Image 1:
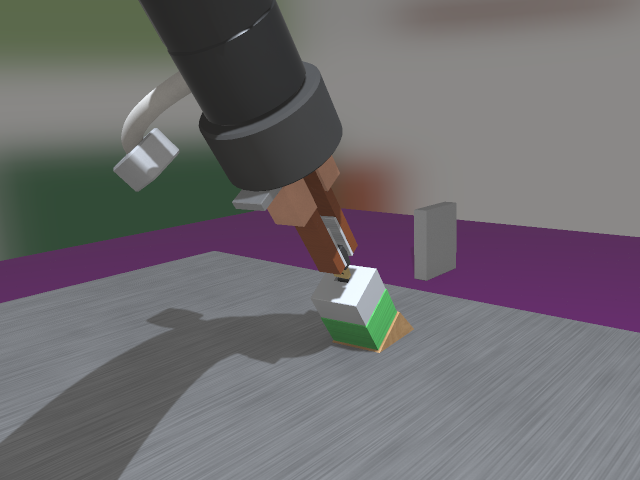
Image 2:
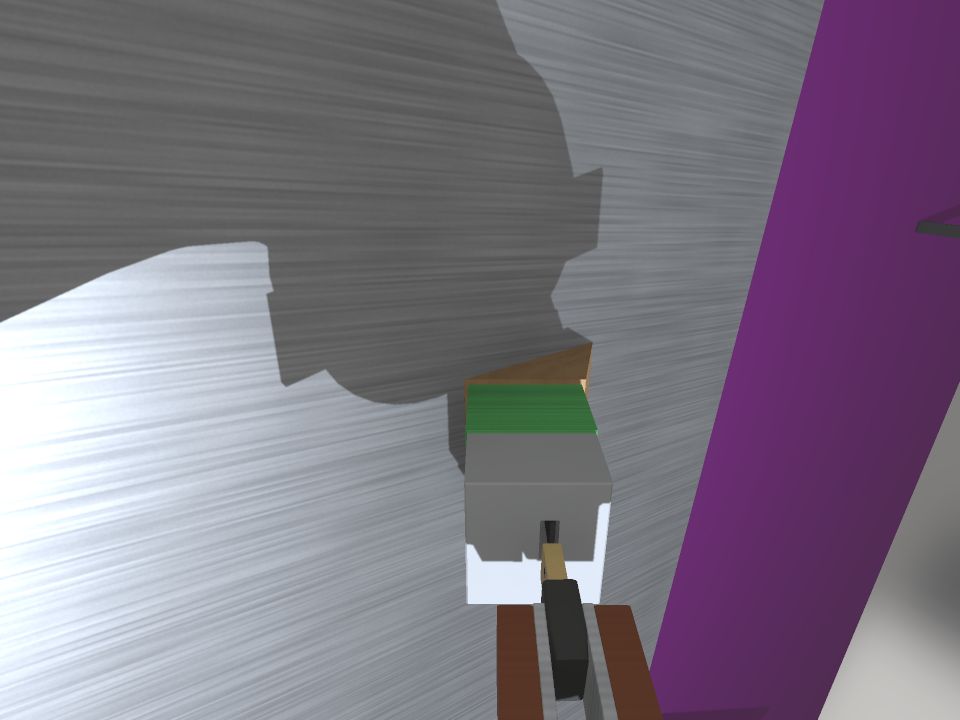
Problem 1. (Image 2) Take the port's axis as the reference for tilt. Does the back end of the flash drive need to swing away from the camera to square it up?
No

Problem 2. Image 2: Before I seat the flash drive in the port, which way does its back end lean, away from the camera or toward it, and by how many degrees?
Away from the camera, by 5.9 degrees.

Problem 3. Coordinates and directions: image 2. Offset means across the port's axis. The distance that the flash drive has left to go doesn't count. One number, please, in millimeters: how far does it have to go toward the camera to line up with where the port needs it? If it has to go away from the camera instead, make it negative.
+2 mm
